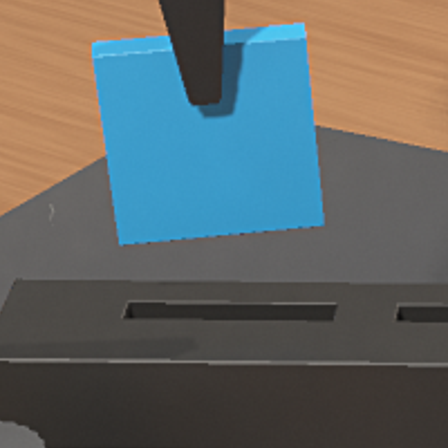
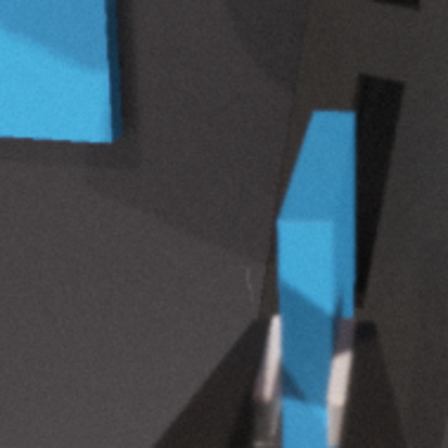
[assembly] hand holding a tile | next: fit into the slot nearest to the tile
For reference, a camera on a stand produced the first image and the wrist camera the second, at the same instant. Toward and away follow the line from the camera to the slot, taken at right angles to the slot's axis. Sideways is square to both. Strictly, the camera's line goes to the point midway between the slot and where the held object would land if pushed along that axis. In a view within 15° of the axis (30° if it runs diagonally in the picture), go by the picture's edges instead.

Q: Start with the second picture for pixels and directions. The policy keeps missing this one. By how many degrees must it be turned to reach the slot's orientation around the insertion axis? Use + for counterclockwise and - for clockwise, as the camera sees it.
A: -9°

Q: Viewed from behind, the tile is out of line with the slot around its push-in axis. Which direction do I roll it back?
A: Clockwise

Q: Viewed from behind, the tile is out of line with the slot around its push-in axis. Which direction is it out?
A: Counterclockwise

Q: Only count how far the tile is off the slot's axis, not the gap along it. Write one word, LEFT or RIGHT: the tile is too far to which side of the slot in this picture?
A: LEFT

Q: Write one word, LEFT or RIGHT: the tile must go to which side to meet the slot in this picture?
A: RIGHT

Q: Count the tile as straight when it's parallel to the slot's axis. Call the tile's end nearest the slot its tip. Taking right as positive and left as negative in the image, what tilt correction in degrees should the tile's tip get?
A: 7°

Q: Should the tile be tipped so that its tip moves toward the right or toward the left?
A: Its tip should move toward the right.

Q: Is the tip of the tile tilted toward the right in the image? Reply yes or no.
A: no

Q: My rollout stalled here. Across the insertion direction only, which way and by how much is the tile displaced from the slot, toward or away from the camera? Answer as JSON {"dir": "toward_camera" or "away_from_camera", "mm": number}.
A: {"dir": "away_from_camera", "mm": 1.0}

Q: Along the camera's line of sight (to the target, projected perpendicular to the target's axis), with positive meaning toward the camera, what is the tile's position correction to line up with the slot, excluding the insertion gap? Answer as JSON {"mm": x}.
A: {"mm": 1.0}

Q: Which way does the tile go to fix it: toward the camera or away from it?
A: Toward the camera, 1.0 mm.
